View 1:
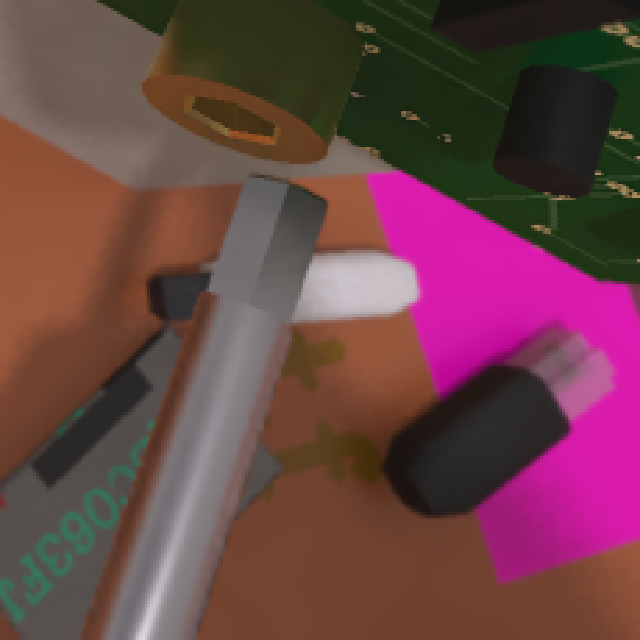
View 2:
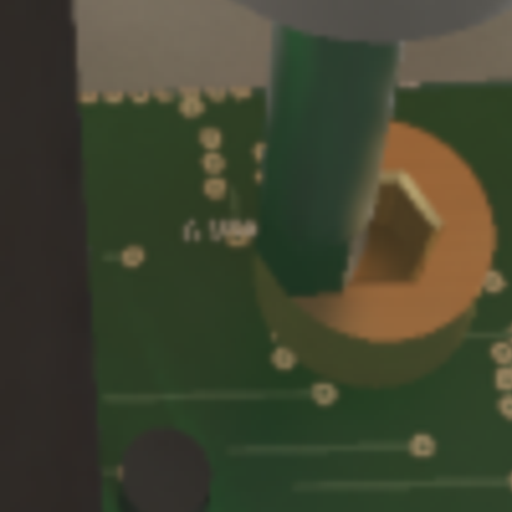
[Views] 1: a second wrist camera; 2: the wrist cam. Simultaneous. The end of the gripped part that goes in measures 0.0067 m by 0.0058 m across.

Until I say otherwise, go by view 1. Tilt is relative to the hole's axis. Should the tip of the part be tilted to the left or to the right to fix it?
The tip should be tilted to the right.
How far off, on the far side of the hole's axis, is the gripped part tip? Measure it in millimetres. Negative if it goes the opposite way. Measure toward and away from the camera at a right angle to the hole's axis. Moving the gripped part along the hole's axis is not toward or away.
-0.4
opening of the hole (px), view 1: (230,120)
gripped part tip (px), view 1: (286,191)
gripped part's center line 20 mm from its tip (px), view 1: (201,445)
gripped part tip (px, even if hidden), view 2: (309,251)
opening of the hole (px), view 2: (376,226)
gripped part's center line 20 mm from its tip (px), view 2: (326,124)
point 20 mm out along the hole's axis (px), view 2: (406,96)
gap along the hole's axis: 4.0 mm
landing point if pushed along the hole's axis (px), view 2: (305,274)
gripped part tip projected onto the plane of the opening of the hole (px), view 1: (303,145)
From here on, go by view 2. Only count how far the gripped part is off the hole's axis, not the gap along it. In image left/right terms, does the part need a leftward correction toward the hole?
No
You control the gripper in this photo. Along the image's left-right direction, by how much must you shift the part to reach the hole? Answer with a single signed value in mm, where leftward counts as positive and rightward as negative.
-3.6 mm
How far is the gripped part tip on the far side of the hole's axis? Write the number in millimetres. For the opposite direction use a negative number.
-4.2
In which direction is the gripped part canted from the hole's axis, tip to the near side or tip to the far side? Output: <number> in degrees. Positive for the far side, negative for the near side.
1
